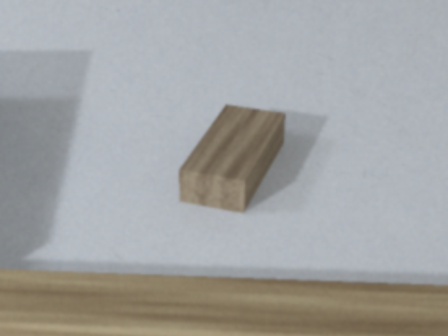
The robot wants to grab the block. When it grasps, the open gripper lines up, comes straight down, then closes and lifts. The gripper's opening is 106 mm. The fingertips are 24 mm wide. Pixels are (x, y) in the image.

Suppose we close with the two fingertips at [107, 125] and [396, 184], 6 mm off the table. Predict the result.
It's held firmly, and lifts cleanly.
